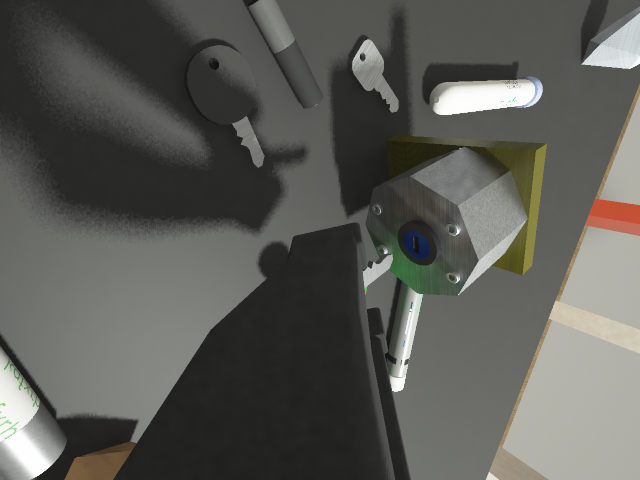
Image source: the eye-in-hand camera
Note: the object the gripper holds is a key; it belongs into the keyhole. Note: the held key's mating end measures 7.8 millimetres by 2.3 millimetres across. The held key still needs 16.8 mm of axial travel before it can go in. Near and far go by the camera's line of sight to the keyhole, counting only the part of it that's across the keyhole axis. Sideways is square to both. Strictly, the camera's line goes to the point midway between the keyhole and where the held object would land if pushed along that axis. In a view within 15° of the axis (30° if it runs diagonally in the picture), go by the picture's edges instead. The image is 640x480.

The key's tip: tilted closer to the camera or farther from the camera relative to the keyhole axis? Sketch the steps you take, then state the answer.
Tip at [390, 256]
10 mm back along its center line: [375, 267]
If it were straight, that would be at [374, 267]
The difference has a component of 1.6 px closer to the camera
At about 1.44 px/mm, that's 1.6 / 1.44 = 1.1 mm
Its tail end leans asin(1.1 / 10) = 6° that way, so its tip points farther from the camera
Answer: Farther
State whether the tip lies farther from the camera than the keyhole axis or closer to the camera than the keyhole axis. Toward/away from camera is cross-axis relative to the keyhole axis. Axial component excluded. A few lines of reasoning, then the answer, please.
Tip at [390, 256], keyhole at [416, 244]
Gap along the axis ≈ 16.8 mm
Pushed straight in, it lands at [415, 239]
Its miss has a component of 2.7 px closer to the camera
Scale that way ≈ 1.57 px/mm
Offset = 2.7 / 1.57 = 1.7 mm
Answer: Closer
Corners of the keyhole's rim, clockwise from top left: [412, 235], [418, 237], [419, 253], [413, 251]
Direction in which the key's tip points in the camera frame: [0.70, -0.40, 0.59]
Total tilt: 6°
